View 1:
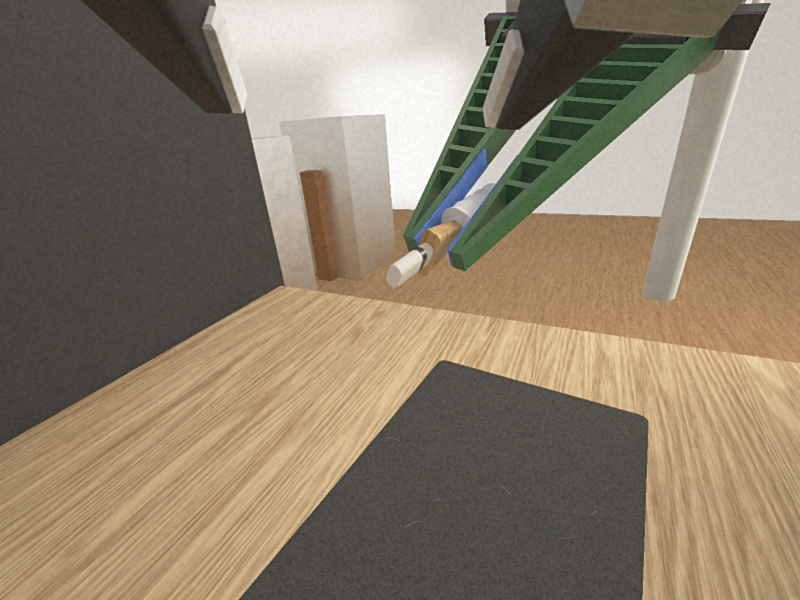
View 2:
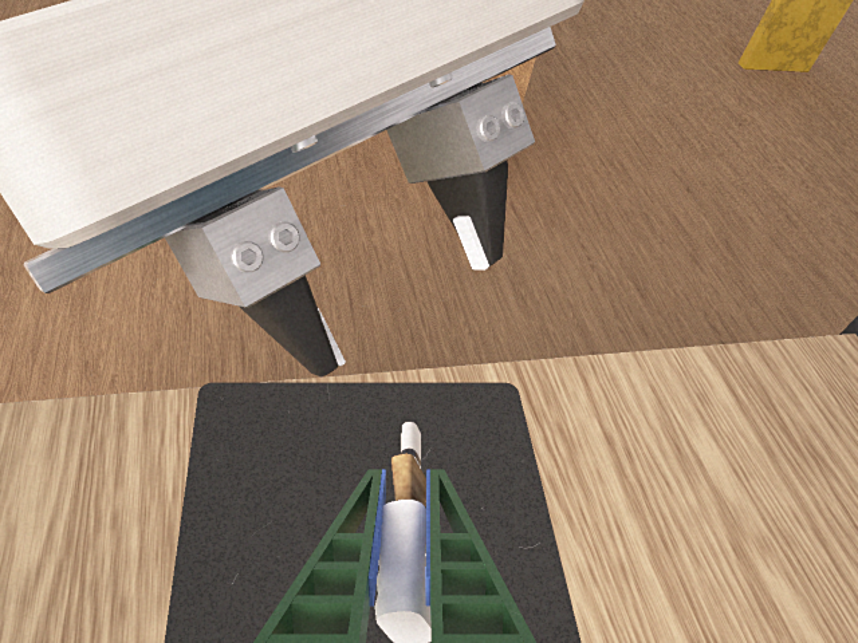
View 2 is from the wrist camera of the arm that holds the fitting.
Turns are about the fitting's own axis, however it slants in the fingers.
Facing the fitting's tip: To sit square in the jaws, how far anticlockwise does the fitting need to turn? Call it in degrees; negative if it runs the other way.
+19
